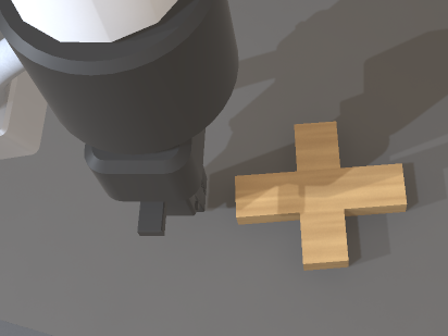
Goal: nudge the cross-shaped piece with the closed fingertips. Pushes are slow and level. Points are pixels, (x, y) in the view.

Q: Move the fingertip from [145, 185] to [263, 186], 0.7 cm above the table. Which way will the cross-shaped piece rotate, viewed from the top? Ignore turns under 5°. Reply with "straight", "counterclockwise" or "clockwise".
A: straight
